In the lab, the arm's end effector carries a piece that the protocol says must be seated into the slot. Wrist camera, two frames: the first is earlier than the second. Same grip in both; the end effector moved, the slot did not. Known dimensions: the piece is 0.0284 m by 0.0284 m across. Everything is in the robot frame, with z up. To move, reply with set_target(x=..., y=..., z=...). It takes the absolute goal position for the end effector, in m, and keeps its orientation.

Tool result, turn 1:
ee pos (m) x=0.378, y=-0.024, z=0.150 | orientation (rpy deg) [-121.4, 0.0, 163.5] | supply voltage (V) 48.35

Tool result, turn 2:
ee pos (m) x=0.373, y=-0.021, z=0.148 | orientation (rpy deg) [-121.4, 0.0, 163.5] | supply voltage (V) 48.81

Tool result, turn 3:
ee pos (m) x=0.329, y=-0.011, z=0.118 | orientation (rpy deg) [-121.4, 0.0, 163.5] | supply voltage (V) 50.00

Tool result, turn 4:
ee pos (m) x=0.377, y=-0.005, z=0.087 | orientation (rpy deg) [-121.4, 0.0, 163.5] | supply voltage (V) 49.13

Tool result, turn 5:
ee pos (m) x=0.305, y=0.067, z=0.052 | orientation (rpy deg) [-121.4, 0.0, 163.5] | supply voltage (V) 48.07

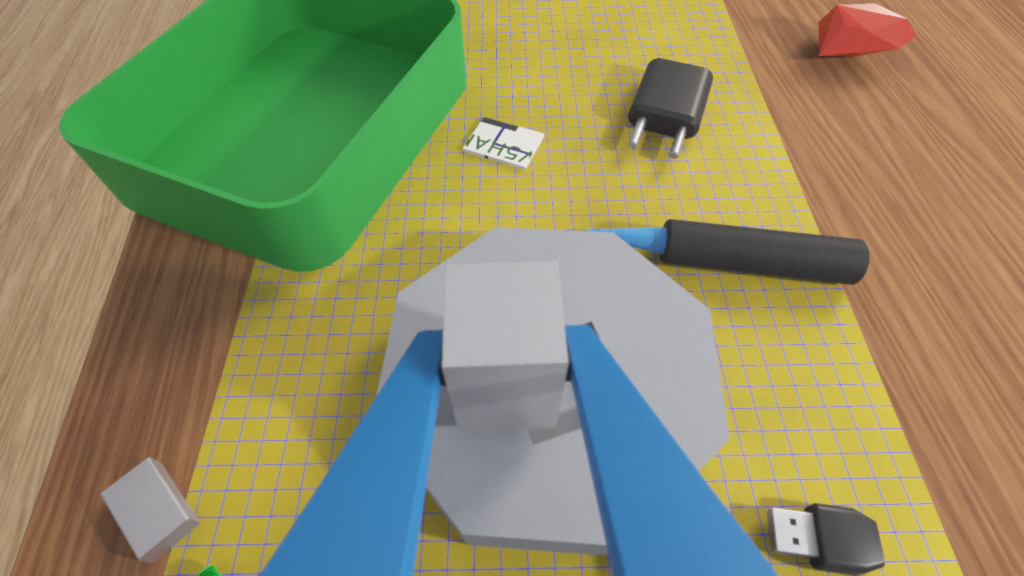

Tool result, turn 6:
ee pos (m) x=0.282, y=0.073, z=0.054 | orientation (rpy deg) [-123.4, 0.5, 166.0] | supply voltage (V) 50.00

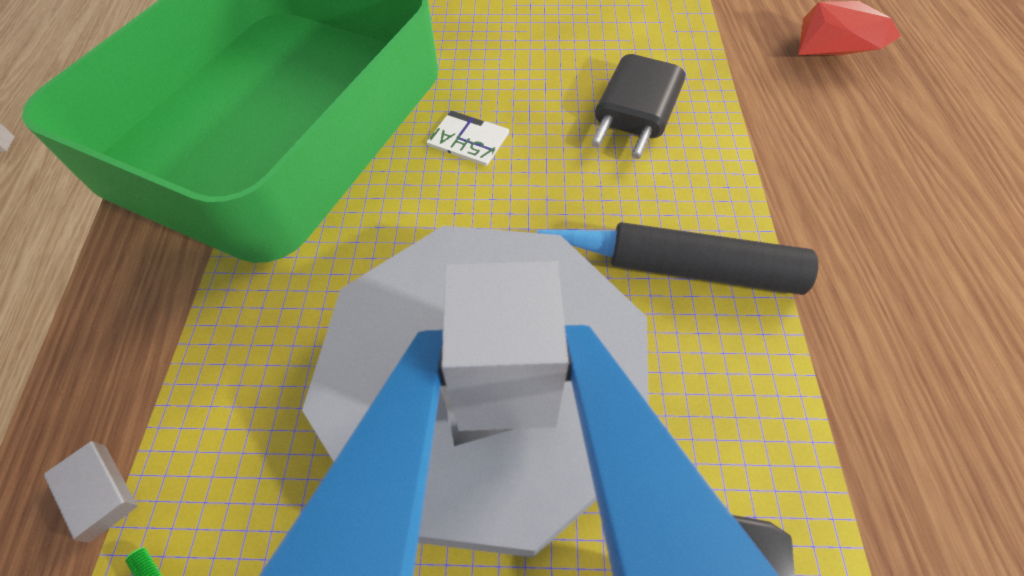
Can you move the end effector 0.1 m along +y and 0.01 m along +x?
set_target(x=0.292, y=0.173, z=0.054)
